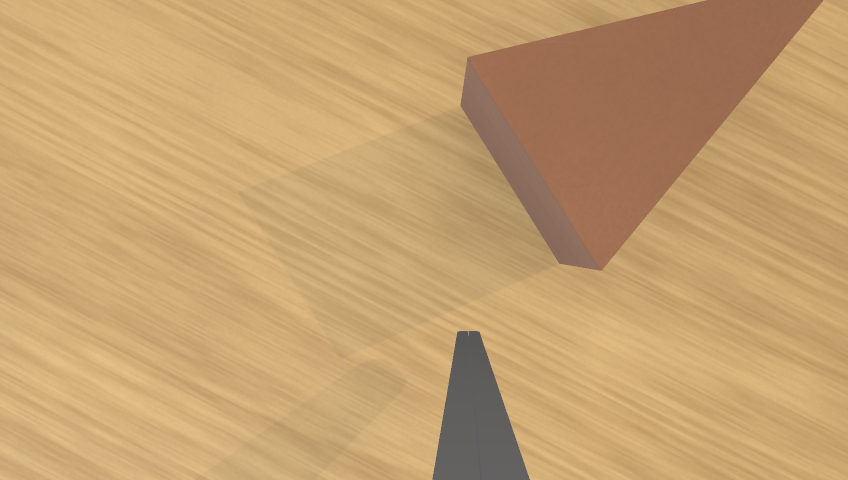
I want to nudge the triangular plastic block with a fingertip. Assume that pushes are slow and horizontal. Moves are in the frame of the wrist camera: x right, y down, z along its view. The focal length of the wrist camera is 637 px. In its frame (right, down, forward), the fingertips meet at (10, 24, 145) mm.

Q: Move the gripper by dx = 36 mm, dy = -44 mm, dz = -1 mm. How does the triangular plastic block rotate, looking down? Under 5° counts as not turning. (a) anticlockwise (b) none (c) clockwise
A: a

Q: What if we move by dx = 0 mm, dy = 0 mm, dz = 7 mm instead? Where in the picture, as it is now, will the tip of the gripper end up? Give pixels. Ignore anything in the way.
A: (465, 340)

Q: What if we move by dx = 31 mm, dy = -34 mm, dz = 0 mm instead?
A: (603, 196)
